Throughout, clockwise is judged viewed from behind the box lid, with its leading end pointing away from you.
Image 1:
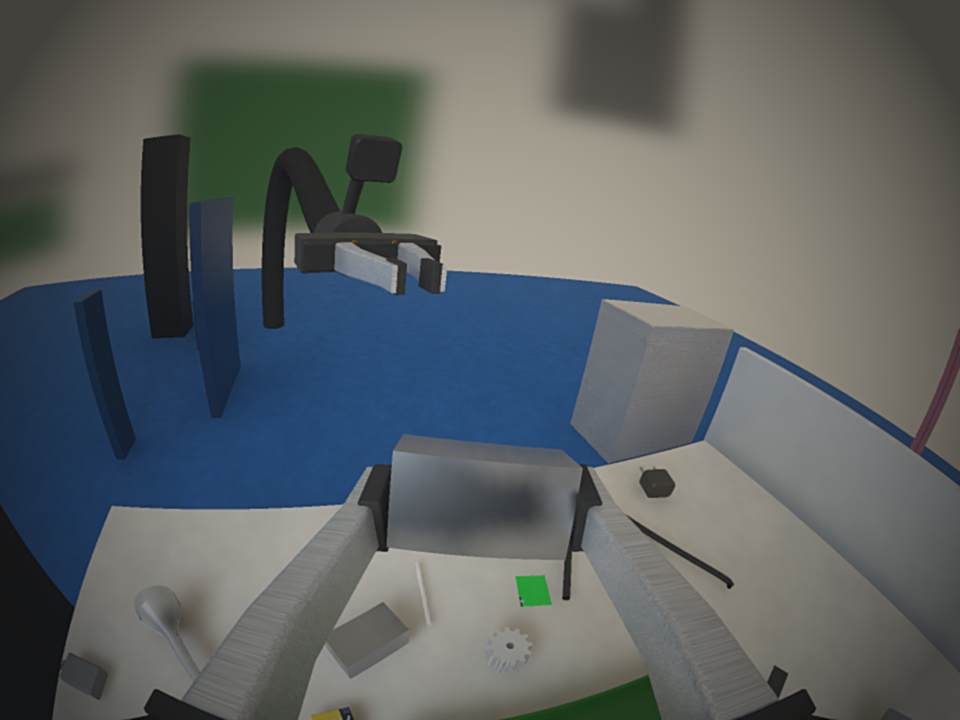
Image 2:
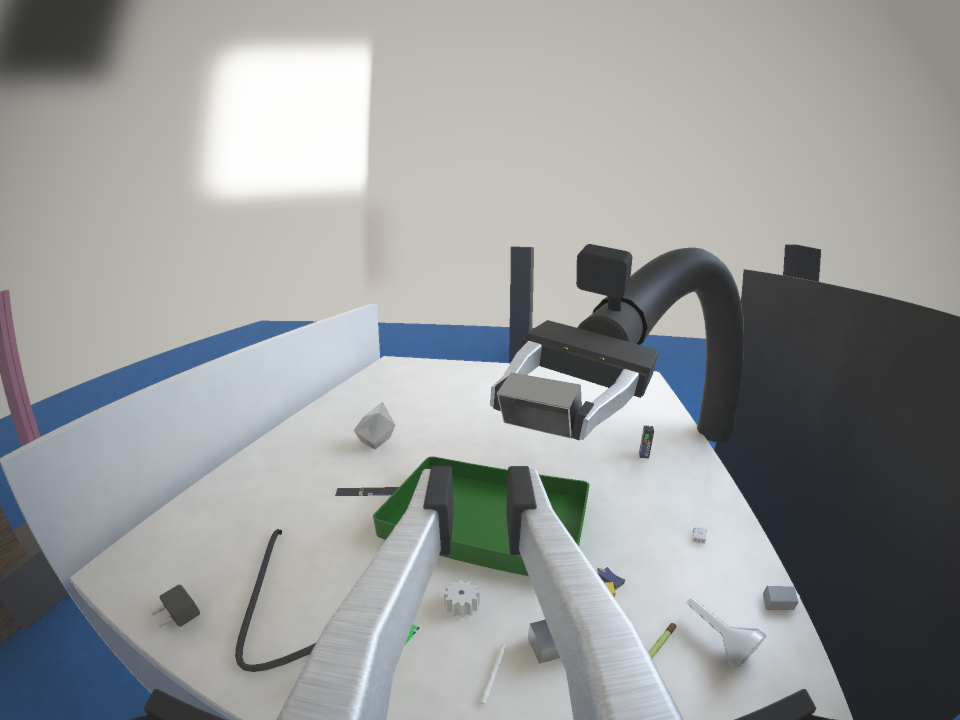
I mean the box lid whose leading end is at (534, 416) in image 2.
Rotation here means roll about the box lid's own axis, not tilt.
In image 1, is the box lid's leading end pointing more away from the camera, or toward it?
away
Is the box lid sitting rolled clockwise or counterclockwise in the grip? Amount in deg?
clockwise, 7°
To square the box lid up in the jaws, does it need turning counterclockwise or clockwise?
counterclockwise
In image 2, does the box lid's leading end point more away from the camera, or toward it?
toward
